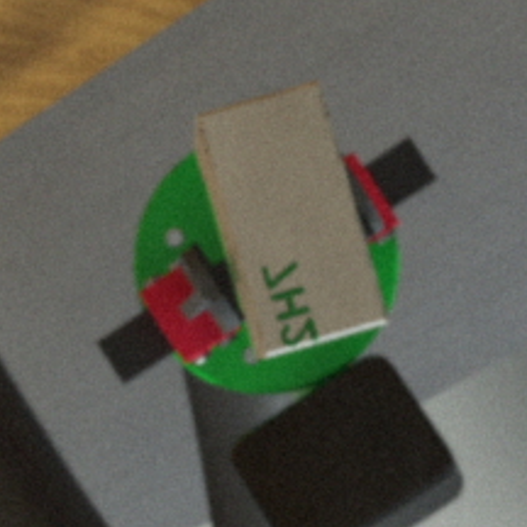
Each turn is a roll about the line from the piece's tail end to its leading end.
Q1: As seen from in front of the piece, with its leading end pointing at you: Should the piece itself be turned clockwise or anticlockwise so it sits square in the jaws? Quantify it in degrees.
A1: anticlockwise, 17.3°
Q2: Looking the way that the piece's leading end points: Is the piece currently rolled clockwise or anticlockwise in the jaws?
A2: anticlockwise
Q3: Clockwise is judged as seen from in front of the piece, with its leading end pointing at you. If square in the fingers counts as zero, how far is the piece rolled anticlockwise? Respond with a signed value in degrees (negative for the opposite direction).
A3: -17.3
